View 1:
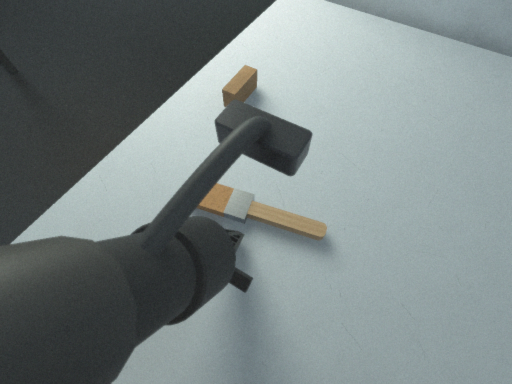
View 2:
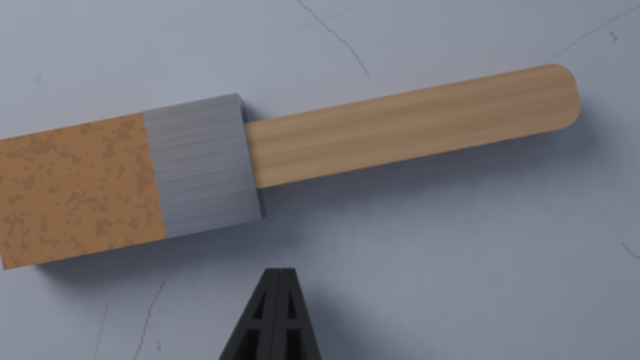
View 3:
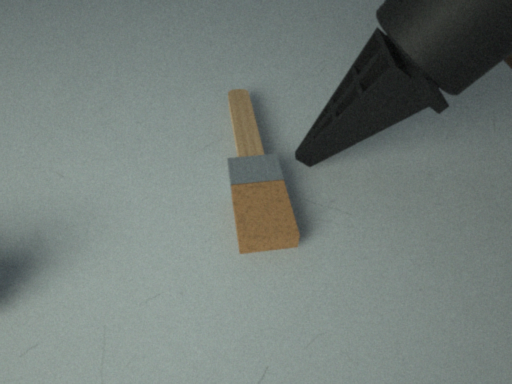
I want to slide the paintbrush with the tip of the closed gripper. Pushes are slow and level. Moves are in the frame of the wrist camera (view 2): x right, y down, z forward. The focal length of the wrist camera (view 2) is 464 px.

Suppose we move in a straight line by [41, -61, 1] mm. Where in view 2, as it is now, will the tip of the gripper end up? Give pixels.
[422, 74]

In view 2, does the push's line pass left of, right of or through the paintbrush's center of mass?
Right of it

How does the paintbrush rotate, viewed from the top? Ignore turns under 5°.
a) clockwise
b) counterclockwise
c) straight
b

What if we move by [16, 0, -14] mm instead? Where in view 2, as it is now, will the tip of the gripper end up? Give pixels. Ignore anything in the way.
[340, 297]
